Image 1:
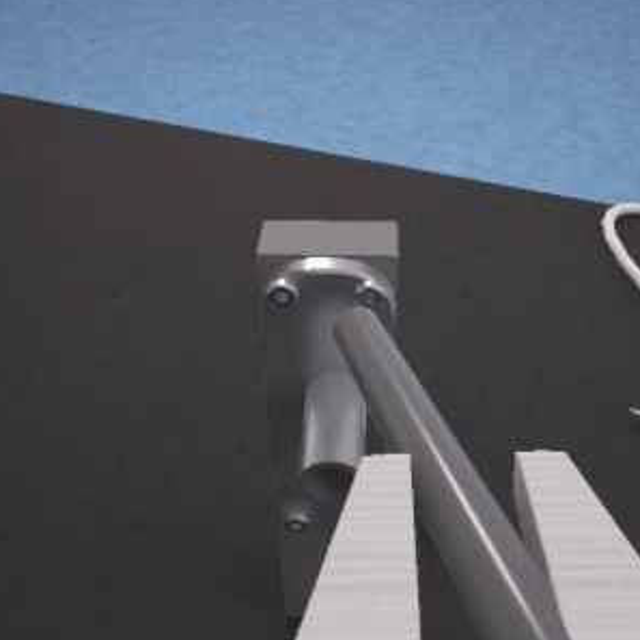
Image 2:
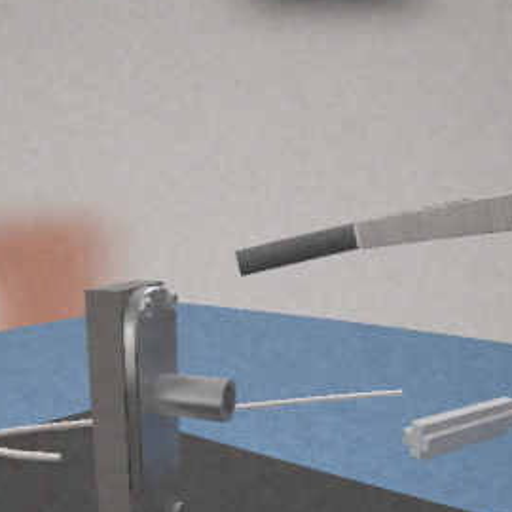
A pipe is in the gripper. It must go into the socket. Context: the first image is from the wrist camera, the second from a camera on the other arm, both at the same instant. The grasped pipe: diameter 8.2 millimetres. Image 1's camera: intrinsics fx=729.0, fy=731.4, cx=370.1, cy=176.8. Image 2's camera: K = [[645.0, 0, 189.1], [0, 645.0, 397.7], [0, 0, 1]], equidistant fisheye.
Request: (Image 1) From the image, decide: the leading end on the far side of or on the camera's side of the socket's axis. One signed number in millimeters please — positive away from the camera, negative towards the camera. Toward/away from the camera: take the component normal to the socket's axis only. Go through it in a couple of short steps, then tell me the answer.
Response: Image 1: leading end at (356, 328), socket at (331, 484)
Image 2: leading end at (238, 263), socket at (229, 400)
Let g be the gap along the axis, d the offset away from image 1's camera, and s the offset to the right in image 1
s ≈ 3.3 mm
In image 1 it looks -24.3 mm out along the axis: 0.8 g + 0.6 d - 0.01 s = -24.3
In image 2 it looks -42.3 mm across the axis (down is positive): 0.97 d - 0.26 s = -42.3
Solving: g = 1.7 mm, d = -42.7 mm
So: -42.7

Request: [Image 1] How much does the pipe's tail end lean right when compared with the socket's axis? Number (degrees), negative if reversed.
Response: 15

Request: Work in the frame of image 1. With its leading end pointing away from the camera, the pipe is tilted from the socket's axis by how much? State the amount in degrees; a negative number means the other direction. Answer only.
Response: 15
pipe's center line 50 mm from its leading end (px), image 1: (477, 545)
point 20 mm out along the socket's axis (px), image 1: (325, 582)
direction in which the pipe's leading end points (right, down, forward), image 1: [-0.28, -0.27, 0.92]
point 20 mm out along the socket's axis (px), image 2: (290, 406)
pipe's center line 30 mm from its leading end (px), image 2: (333, 241)
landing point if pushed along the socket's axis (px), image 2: (233, 263)
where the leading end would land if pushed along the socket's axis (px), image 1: (356, 322)
